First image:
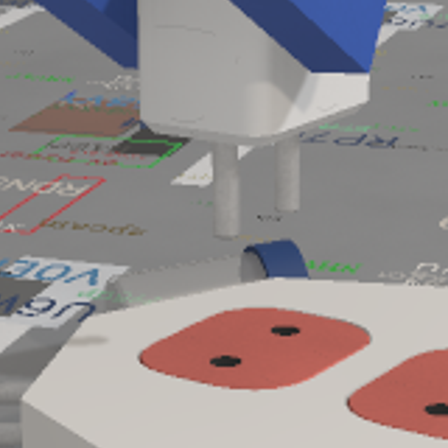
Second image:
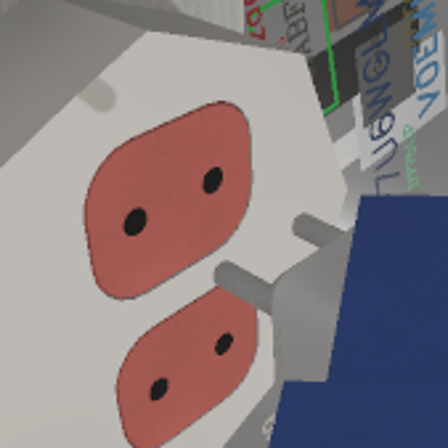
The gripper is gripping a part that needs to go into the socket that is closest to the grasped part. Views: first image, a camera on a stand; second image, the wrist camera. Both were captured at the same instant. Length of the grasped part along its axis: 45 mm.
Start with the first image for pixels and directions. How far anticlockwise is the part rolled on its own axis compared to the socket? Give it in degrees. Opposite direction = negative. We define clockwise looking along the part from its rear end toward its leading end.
0
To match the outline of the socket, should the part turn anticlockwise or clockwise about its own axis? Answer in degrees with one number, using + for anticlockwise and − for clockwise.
0
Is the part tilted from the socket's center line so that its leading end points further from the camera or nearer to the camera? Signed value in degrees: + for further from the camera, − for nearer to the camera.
0
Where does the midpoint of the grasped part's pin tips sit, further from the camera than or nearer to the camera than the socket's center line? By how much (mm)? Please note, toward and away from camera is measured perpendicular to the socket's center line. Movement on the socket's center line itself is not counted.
0.0 mm
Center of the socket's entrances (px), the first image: x=256, y=345
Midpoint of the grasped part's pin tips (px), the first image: x=256, y=223
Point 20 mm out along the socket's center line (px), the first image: x=256, y=234
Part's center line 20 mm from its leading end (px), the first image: x=256, y=106
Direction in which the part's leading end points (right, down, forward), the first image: [0.00, 0.95, 0.31]
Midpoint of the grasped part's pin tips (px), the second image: x=261, y=246
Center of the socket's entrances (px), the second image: x=175, y=200
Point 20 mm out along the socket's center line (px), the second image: x=252, y=241
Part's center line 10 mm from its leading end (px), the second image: x=305, y=269
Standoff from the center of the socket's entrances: 21.9 mm
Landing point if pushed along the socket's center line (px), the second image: x=175, y=200
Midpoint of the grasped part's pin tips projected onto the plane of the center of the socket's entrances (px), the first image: x=256, y=345
